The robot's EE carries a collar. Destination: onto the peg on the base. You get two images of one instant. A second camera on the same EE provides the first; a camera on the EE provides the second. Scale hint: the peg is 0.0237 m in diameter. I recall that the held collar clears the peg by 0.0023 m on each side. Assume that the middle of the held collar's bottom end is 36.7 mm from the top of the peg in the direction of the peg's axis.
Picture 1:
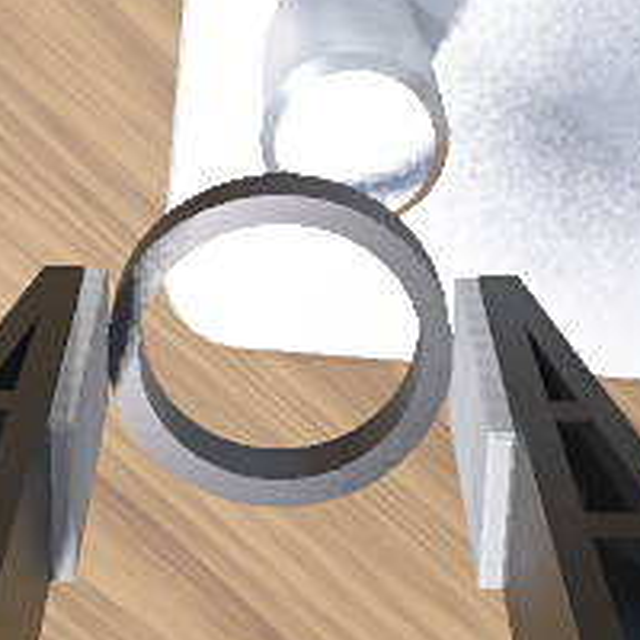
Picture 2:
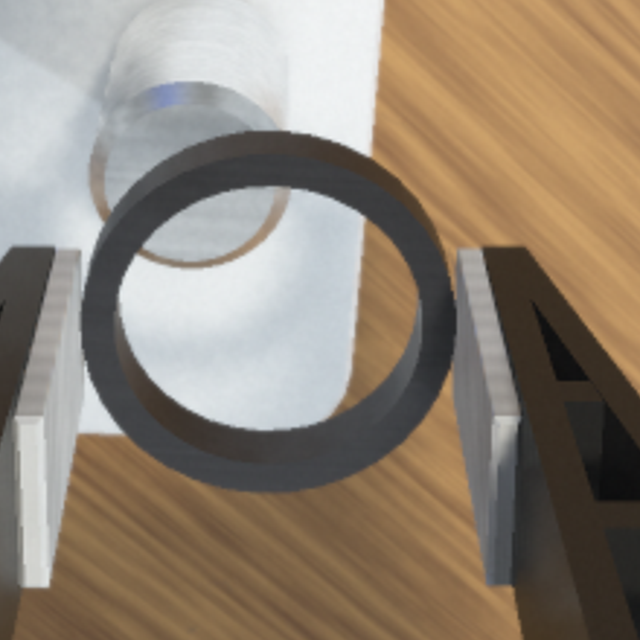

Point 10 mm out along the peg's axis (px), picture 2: (185, 222)
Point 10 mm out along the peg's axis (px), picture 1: (358, 179)
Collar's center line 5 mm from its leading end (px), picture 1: (280, 351)
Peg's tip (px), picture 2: (189, 183)
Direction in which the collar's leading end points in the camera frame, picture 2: [-0.01, -0.26, 0.96]
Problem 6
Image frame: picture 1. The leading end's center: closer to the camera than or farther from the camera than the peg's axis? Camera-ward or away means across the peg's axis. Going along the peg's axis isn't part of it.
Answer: Farther
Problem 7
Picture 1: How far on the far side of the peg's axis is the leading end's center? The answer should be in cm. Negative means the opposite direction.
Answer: 0.4
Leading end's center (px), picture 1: (280, 327)
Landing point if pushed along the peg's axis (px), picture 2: (269, 143)
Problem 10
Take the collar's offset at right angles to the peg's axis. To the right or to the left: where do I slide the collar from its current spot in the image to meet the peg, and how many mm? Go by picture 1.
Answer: To the right, 9 mm
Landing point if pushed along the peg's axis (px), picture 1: (280, 182)
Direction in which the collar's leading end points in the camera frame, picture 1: [-0.01, -0.26, 0.96]
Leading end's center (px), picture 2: (268, 298)
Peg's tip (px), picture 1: (355, 146)
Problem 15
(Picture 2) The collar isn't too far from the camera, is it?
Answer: No, it isn't.
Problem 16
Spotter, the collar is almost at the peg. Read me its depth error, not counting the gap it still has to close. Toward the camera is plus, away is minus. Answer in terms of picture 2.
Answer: +6 mm
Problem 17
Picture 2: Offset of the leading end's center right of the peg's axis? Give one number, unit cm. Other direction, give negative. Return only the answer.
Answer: 0.9
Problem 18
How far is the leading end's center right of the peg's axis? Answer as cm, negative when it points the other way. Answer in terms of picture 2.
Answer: 0.9
